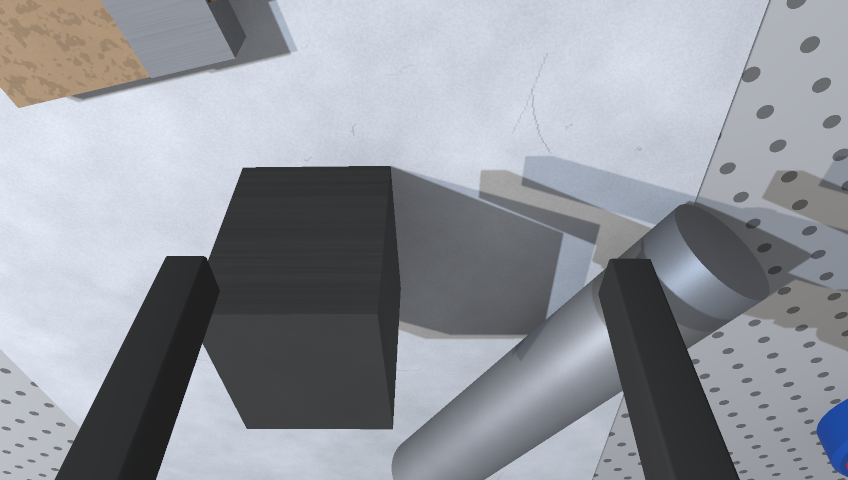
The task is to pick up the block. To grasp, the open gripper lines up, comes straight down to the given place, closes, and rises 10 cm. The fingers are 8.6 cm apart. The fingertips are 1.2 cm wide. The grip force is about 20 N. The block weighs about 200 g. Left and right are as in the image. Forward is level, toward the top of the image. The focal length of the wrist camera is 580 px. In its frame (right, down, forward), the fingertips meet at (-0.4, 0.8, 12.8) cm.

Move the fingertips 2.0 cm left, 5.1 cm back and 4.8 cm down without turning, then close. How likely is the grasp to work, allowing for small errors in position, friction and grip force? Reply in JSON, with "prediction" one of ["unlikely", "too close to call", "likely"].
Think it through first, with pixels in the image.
Open fingertips: (233, 266) and (484, 268)
Their height above the table: 2.7 cm
Way in: clear.
The fingers overlap it by 3.7 cm from their tips.
Width at the pads: 5.1 cm
Once gripped, the pads press on it head-on.
Weight: about 200 g
Center of mass: (318, 298), 1.0 cm horizontally from the middle of where it's gripped
The pads can hold that.
Answer: {"prediction": "likely"}

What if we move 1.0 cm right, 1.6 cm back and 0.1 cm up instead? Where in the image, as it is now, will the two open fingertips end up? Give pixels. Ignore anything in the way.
(271, 320) and (631, 322)

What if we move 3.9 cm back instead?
(250, 369) and (571, 372)

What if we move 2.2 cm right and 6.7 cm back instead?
(341, 420) and (626, 423)

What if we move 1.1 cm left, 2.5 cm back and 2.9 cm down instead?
(225, 255) and (524, 257)
